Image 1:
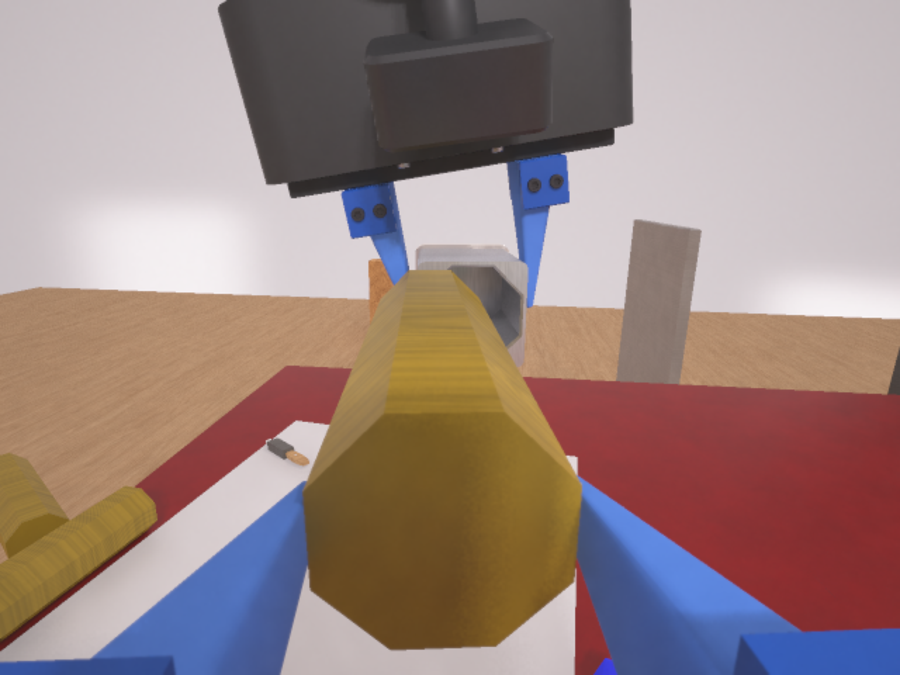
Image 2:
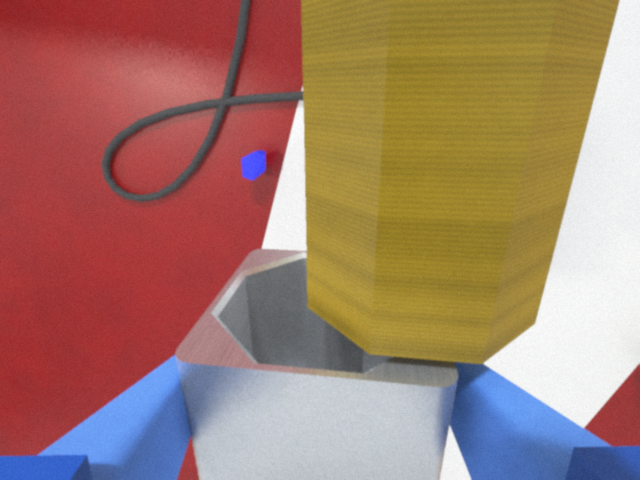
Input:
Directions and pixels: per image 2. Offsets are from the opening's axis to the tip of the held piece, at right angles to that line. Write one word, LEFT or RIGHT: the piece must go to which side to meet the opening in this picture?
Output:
LEFT
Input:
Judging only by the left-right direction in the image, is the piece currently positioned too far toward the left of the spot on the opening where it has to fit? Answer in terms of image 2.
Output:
No
